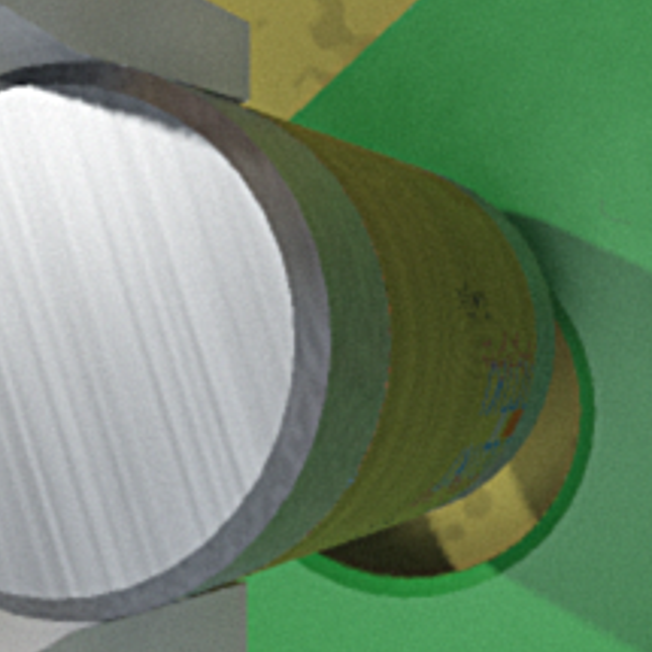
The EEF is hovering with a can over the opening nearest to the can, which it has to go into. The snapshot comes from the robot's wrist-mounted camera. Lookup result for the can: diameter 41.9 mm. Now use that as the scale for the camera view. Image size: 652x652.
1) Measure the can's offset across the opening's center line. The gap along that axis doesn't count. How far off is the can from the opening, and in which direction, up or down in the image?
10.0 mm up
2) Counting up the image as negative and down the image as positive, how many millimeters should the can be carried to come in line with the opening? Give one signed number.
+10.0 mm
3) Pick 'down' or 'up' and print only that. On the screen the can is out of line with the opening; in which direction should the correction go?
down
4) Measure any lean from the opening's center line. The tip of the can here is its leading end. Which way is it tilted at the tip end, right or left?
right
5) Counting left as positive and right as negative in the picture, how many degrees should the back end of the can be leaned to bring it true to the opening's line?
-8°
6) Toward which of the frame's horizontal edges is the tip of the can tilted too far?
Toward the bottom edge
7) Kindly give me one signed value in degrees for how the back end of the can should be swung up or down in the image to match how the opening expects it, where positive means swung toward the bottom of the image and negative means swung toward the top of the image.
+6°
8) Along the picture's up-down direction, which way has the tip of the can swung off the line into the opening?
Downward
